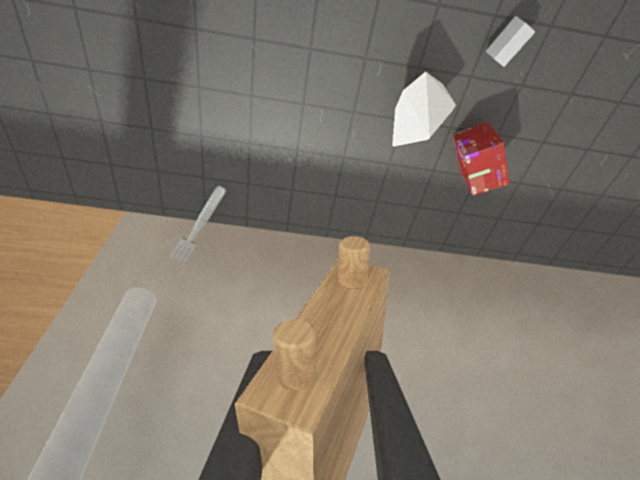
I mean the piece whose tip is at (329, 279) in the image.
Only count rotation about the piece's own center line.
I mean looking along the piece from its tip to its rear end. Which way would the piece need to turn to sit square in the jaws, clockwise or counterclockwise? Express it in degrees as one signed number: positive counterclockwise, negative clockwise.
23
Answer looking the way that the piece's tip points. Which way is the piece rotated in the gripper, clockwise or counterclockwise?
Counterclockwise
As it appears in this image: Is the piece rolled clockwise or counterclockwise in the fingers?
Clockwise
